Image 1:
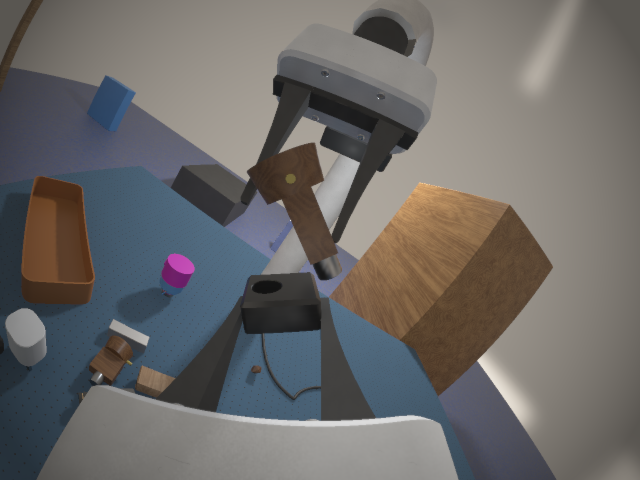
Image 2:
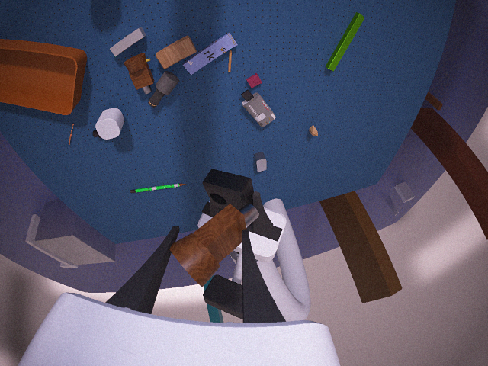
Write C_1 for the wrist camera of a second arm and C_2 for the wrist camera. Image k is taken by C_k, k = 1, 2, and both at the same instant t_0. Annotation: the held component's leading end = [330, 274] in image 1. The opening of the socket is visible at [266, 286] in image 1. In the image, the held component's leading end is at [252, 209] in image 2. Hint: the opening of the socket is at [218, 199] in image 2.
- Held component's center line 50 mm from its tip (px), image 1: [290, 180]
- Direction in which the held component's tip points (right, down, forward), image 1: [0.38, 0.90, 0.23]
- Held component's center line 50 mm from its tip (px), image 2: [198, 255]
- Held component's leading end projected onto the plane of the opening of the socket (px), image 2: [254, 207]

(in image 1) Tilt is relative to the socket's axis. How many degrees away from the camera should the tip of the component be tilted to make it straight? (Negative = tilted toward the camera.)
4.4°

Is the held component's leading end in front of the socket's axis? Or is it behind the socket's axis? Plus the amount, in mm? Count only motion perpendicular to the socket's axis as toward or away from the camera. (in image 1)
Behind, 5.7 mm

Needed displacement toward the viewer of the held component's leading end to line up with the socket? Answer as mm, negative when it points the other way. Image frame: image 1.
+5.7
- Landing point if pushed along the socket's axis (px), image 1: [330, 278]
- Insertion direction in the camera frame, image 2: [0.41, -0.75, 0.53]
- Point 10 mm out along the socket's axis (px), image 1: [264, 267]
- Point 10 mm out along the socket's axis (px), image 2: [212, 209]

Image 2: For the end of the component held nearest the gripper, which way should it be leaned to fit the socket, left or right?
right
